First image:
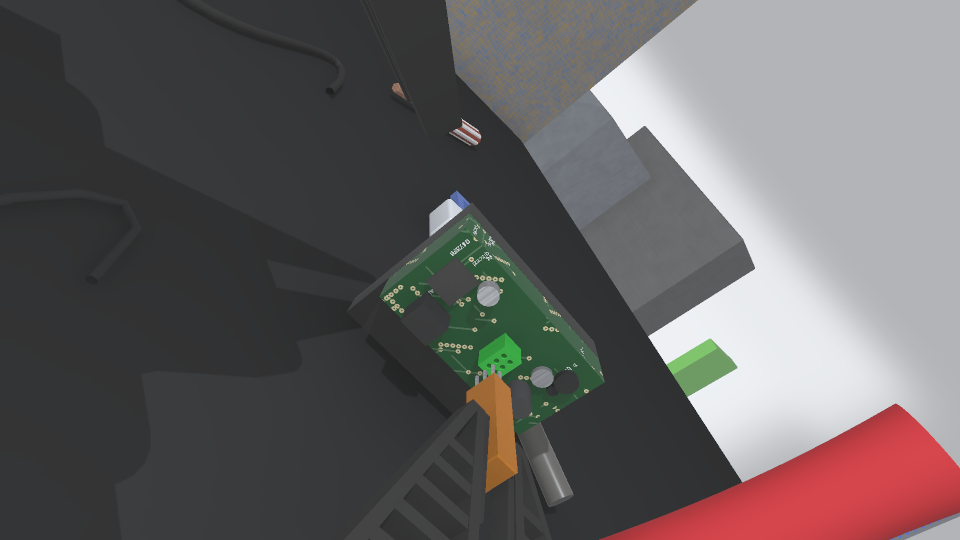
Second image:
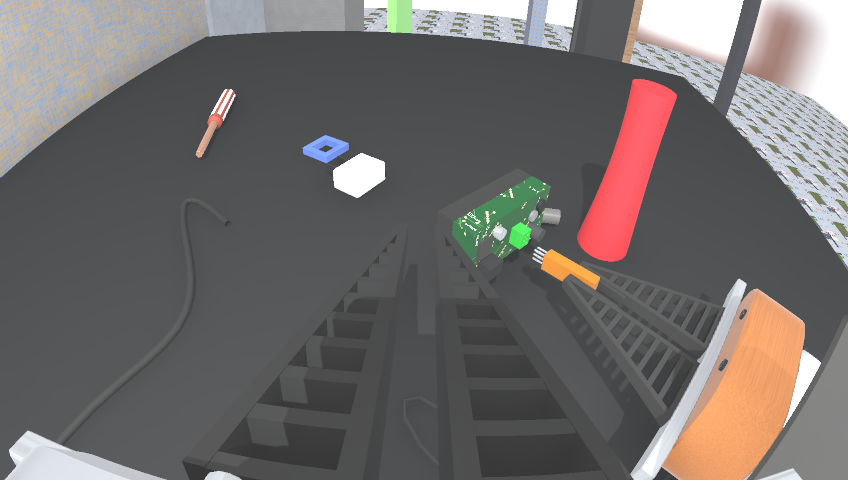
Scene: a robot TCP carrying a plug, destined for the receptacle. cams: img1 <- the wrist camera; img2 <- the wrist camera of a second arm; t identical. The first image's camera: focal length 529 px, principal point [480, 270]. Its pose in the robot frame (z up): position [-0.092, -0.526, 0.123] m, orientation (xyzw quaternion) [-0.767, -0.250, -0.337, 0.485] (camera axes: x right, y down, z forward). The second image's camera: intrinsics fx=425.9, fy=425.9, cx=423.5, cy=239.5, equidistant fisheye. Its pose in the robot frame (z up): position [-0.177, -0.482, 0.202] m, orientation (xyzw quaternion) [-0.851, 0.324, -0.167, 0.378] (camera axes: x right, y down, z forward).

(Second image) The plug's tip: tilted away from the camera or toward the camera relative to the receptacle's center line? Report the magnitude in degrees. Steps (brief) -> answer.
If it were straight, the plug would be seen about 71° from end-on
It's seen about 70° from end-on
Its back end leans 71 - 70 = 1° toward the camera, so its tip points away from the camera
=> Away, 1°
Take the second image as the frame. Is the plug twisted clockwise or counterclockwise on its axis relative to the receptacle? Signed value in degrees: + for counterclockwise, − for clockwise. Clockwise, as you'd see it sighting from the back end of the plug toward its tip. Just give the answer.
-1
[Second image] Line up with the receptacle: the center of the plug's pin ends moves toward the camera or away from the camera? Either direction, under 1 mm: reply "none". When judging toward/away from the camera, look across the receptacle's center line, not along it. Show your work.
The second image: tip at [535, 252], receptacle at [525, 239]
The first image: tip at [488, 374], receptacle at [499, 364]
Let g be the gap along the axis, d the offset away from the second image's camera, and s the offset downward in the second image
s ≈ 2.8 mm
In the second image it looks 7.4 mm out along the axis: 0.93 g + 0.36 d = 7.4
In the first image it looks 2.7 mm out along the axis: 0.56 g + 0.83 d - 0.02 s = 2.7
Solving: g = 9.0 mm, d = -2.8 mm
=> Away
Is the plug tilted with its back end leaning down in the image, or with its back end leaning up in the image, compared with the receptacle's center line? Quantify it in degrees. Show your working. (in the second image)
Tip at [535, 252]
30 mm back along its center line: [588, 283]
If it were straight, that would be at [586, 286]
The difference has a component of 3.6 px up in the image
At about 2.21 px/mm, that's 3.6 / 2.21 = 1.6 mm
Its back end leans asin(1.6 / 30) = 3° that way, so its tip points down in the image
=> Up, 3°
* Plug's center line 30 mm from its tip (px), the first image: [490, 461]
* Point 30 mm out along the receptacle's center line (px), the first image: [496, 442]
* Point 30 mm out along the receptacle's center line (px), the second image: [575, 272]
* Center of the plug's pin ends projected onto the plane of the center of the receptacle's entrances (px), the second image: [520, 243]
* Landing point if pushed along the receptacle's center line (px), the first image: [489, 355]
